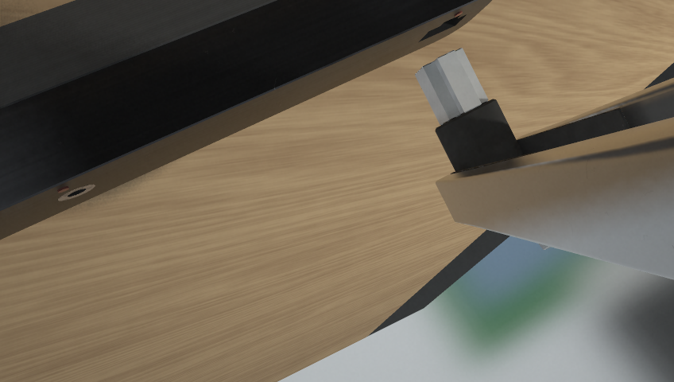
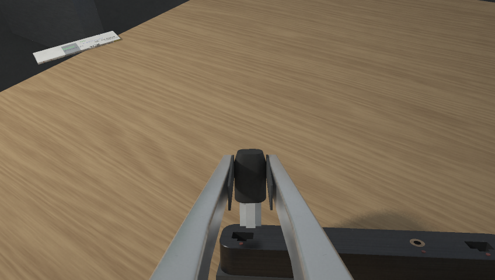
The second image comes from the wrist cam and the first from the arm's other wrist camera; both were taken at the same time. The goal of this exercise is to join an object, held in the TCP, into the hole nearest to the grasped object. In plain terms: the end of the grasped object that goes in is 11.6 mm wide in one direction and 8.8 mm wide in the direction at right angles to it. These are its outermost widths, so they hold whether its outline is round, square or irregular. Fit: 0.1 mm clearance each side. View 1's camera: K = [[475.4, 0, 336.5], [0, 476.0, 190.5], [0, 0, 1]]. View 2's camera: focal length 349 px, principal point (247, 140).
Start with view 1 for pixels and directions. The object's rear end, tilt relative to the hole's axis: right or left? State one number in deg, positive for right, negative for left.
0

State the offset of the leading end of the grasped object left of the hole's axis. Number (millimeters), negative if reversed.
+4.6

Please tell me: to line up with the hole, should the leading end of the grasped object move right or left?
Right

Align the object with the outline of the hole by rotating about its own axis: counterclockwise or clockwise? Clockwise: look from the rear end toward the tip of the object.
Clockwise

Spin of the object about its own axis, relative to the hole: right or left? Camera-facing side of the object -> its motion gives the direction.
Left
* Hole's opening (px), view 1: (442, 28)
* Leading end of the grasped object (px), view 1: (437, 60)
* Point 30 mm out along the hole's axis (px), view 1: (495, 134)
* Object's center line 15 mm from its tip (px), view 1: (464, 113)
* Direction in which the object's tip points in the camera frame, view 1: [-0.45, -0.89, -0.02]
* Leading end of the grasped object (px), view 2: (250, 223)
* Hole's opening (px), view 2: (242, 235)
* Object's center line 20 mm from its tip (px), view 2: (250, 190)
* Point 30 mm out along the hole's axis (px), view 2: (242, 185)
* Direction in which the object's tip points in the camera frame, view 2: [0.01, 0.96, 0.28]
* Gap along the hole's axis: 6.7 mm
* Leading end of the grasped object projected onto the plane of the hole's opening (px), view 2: (250, 234)
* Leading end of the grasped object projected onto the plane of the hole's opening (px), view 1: (426, 37)

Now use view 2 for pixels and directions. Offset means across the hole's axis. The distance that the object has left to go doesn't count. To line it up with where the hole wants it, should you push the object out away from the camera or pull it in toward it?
Pull in

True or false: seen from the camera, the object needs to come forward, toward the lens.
True
